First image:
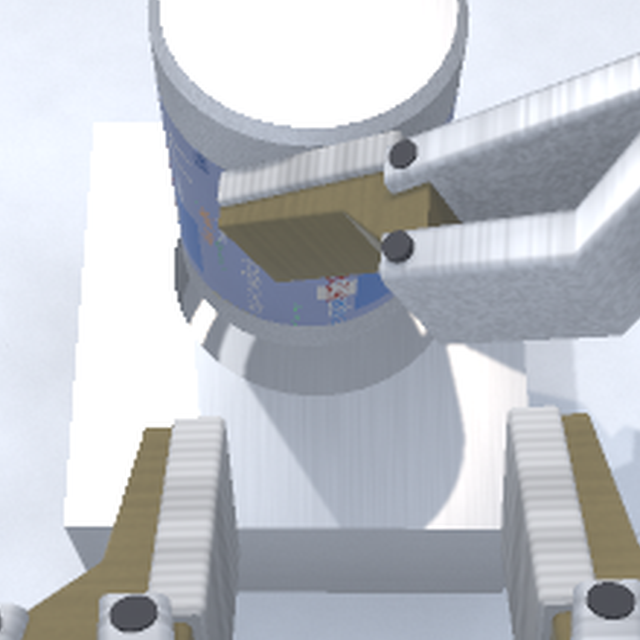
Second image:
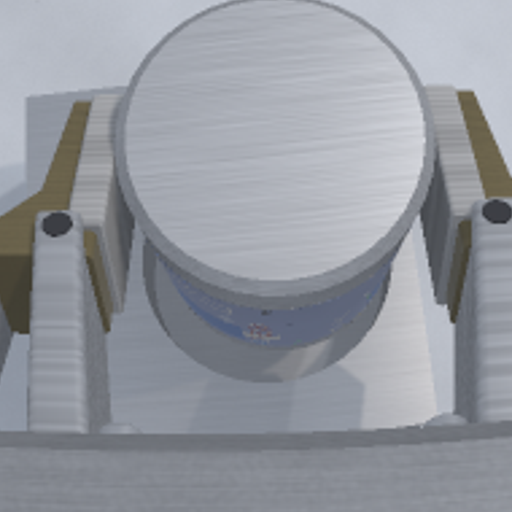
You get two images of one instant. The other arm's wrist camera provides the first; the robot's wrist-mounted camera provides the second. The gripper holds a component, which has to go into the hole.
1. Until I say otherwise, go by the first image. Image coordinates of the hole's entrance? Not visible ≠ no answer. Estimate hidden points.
(314, 267)
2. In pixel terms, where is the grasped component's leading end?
(305, 240)
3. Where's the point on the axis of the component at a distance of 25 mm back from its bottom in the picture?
(306, 171)
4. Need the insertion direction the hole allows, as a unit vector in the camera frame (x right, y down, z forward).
[-0.04, 0.36, 0.93]
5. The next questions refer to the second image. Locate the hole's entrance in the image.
(266, 257)
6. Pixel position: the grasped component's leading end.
(277, 242)
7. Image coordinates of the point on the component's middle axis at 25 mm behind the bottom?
(277, 213)
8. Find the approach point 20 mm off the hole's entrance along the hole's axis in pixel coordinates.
(265, 237)
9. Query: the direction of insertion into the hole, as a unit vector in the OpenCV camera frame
[0.02, 0.36, 0.93]
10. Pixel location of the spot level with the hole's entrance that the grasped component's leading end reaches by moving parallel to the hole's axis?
(278, 248)
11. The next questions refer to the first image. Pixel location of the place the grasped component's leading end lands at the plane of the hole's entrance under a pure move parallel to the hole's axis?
(305, 255)
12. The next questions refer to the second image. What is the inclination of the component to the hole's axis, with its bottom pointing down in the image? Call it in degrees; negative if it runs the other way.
0
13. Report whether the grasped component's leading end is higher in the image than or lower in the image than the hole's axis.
higher
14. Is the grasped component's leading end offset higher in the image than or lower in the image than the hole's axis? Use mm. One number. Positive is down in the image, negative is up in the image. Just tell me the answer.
-2.2
